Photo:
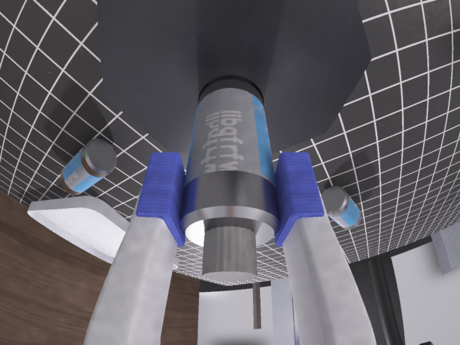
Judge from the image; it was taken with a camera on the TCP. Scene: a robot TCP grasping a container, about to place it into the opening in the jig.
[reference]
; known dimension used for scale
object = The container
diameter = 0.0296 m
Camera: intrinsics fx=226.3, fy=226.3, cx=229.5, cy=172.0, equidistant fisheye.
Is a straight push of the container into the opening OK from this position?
Yes. It's lined up and straight, so guide it straight in.
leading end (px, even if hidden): [230, 104]
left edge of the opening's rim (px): [197, 104]
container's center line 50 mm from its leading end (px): [230, 198]
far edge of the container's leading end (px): [230, 125]
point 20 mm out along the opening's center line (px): [230, 132]
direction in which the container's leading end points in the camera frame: [0.01, -0.79, 0.61]
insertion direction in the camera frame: [0.00, -0.79, 0.61]
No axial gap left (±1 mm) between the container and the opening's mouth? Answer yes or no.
yes
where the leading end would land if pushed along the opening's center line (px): [230, 104]
